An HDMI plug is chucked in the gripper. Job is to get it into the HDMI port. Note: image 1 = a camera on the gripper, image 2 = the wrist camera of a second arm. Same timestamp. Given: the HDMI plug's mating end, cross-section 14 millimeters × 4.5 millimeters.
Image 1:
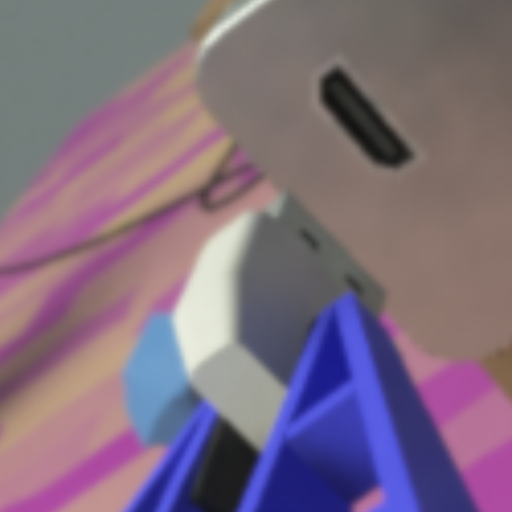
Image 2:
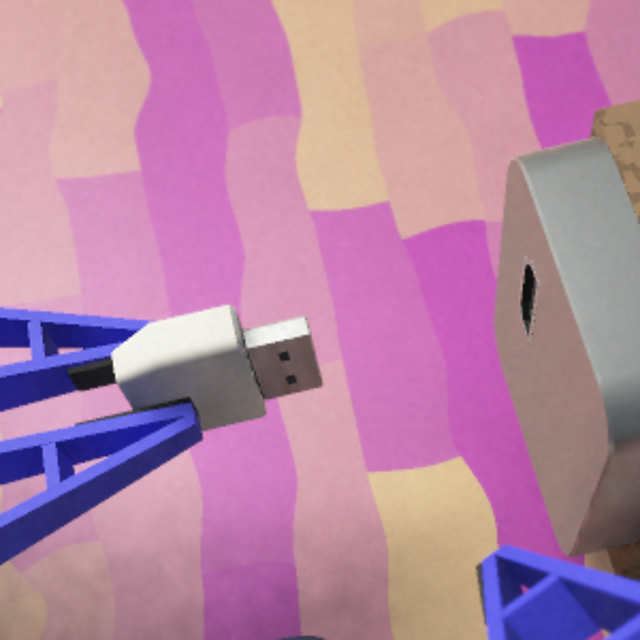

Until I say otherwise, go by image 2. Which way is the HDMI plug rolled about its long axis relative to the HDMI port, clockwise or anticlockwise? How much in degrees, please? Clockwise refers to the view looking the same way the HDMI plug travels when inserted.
3 deg anticlockwise
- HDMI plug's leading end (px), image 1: [320, 253]
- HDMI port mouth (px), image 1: [362, 121]
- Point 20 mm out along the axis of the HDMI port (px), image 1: [337, 200]
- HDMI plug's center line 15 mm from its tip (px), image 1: [294, 338]
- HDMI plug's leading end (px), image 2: [314, 347]
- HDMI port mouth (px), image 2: [528, 297]
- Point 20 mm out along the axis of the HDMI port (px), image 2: [391, 329]
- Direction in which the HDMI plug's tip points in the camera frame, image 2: [0.97, -0.24, 0.04]
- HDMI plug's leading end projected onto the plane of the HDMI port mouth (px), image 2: [528, 297]
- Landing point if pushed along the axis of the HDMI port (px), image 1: [362, 121]
